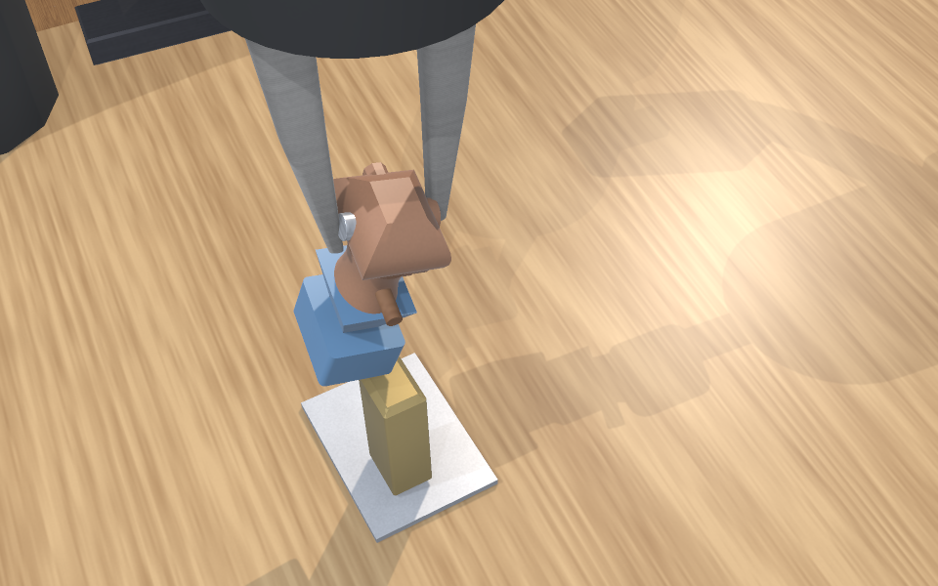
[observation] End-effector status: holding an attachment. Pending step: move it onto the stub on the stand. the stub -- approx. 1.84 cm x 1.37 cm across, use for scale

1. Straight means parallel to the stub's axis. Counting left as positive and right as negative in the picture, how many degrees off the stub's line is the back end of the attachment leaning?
-17°

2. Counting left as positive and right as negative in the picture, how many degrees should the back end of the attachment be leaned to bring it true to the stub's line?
17°

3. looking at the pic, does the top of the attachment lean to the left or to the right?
right

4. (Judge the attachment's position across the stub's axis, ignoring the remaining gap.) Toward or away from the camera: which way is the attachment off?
Away from the camera

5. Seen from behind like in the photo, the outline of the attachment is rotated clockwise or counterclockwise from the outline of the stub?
clockwise

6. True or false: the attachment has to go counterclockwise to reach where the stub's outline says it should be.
True.

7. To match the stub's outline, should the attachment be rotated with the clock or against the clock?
against

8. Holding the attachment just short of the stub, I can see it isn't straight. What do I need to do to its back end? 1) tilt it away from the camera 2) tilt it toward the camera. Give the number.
1

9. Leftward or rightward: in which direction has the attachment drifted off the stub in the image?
Leftward

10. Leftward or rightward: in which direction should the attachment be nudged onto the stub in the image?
Rightward
